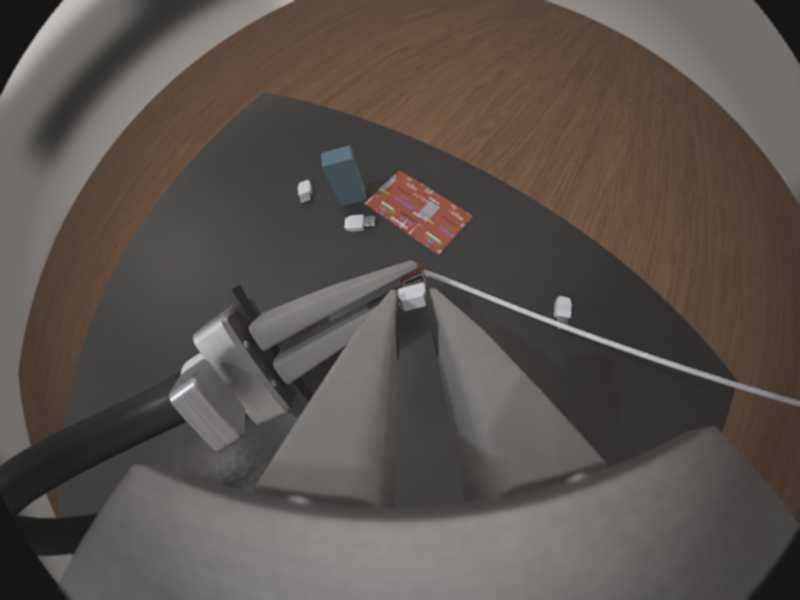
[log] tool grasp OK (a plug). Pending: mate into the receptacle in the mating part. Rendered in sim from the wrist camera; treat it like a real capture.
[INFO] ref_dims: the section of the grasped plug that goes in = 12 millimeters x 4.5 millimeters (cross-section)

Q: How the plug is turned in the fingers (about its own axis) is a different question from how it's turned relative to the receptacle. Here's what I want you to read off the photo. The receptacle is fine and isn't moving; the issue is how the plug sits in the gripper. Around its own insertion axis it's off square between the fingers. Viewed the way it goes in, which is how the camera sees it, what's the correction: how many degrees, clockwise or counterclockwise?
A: 13 degrees clockwise
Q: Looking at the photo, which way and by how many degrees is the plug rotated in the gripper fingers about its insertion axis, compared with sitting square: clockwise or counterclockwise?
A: counterclockwise, 13°
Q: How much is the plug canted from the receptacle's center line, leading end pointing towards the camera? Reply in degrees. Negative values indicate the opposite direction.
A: 0
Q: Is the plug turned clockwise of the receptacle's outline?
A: Yes.
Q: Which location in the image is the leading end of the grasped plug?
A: x=411, y=285
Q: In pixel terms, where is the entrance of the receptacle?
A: x=414, y=281
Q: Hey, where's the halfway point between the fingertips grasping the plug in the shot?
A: x=413, y=303
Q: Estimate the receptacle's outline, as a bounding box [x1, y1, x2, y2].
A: [403, 274, 424, 289]
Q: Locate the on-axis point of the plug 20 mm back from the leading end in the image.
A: x=413, y=296
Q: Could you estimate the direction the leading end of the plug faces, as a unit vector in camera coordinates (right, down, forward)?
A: [-0.02, -0.33, 0.94]
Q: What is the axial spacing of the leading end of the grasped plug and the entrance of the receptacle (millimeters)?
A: 6.2
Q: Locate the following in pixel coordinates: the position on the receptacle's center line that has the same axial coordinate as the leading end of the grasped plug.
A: x=414, y=284
